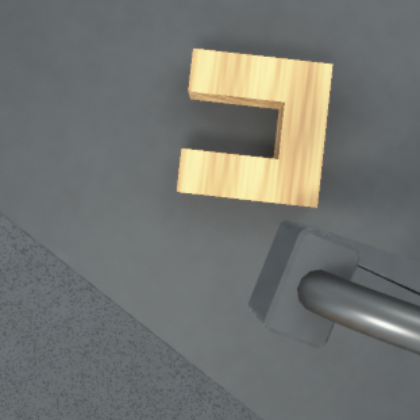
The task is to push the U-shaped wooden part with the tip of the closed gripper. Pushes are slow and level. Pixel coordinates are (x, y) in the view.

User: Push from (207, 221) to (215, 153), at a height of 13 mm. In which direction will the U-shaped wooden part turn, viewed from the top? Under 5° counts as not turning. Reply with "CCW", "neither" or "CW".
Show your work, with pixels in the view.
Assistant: In the view, it goes mostly up.
The center of mass is at (261, 131).
The push's line passes left of the center of mass.
Pushing up, left of the center of mass, turns it clockwise.
Answer: CW
